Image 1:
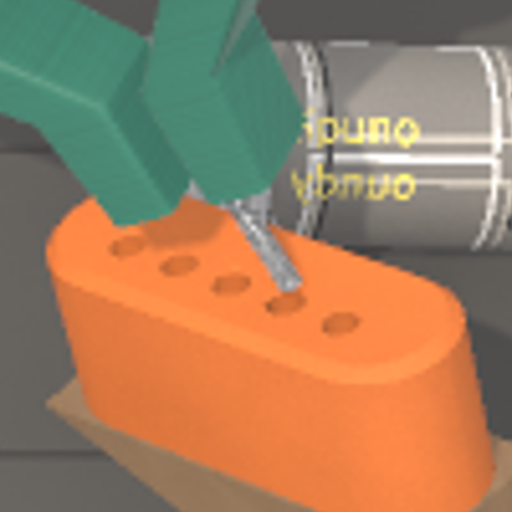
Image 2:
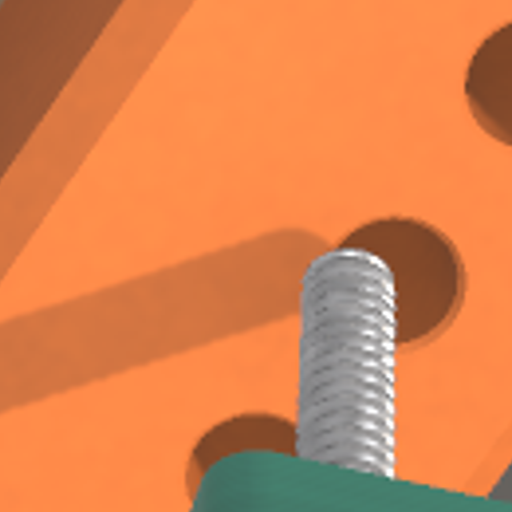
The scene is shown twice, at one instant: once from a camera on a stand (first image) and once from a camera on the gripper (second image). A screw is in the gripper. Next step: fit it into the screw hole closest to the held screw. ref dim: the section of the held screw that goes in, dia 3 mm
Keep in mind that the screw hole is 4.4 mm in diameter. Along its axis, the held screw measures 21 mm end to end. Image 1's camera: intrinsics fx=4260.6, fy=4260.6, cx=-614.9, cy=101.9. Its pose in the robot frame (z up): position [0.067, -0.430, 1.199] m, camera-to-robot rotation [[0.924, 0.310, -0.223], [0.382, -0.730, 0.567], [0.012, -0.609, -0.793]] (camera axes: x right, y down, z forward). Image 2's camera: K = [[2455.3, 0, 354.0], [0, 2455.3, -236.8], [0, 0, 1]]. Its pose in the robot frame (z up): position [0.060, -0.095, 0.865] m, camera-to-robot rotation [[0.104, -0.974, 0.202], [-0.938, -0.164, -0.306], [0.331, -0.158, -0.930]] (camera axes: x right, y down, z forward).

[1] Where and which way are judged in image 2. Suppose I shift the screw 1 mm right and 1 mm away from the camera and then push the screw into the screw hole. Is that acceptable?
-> Not yet. Tilt the screw's rear end 10 degrees right and 17 degrees towards the camera, pivoting on its leading end. Then make that move, and push it straight in.
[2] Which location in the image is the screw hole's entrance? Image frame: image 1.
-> (285, 302)
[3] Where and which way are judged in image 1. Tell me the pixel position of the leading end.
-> (291, 285)
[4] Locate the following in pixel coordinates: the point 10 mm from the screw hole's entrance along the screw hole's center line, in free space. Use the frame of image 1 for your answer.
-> (269, 235)
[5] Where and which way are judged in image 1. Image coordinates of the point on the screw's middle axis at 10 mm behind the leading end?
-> (249, 219)
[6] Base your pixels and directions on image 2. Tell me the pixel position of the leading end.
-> (348, 280)
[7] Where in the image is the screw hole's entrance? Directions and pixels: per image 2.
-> (391, 285)
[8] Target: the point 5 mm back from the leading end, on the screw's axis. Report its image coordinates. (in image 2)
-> (346, 396)
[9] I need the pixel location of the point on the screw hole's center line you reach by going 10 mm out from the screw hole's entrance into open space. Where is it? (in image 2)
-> (430, 434)
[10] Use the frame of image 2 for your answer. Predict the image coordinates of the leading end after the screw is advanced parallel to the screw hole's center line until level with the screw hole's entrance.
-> (345, 263)
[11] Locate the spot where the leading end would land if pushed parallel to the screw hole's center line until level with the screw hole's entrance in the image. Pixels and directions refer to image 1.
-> (293, 293)
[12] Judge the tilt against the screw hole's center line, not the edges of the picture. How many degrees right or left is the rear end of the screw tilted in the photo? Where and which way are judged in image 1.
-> 17° left.
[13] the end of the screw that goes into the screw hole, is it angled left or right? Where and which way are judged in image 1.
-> right
